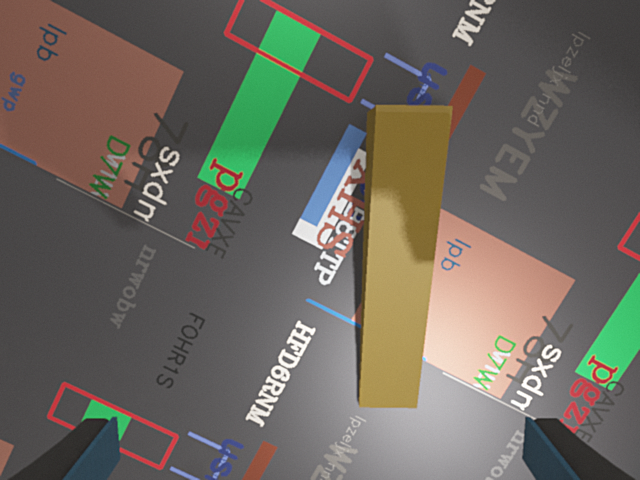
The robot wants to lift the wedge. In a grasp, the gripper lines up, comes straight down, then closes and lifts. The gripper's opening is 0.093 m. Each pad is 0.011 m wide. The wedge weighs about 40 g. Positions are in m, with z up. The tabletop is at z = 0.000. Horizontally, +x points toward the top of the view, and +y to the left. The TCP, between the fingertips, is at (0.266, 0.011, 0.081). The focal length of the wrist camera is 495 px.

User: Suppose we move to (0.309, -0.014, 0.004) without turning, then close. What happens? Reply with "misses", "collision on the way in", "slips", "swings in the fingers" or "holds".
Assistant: holds
